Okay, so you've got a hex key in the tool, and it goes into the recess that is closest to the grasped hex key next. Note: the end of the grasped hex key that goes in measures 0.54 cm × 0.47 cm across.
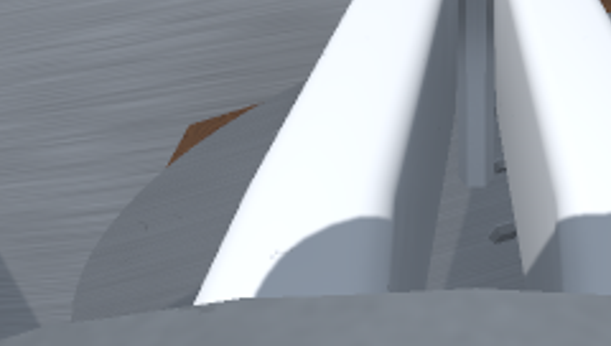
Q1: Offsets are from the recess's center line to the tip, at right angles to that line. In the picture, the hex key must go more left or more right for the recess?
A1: More right
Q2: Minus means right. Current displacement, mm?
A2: 1.0 mm
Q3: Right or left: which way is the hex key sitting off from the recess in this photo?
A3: left
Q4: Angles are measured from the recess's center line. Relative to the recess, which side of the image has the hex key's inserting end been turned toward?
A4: Left
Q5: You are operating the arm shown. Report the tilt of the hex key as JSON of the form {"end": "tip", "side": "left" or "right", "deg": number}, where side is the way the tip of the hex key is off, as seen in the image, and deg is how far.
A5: {"end": "tip", "side": "left", "deg": 18}
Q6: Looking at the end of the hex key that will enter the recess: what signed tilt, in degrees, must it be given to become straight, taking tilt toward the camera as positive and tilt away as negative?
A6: 10°
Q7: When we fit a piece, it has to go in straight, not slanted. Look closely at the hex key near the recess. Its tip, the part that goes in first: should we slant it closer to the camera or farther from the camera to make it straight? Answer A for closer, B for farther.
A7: A
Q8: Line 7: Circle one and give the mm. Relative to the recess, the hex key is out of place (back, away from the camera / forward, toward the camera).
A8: Forward, toward the camera, 3.3 mm
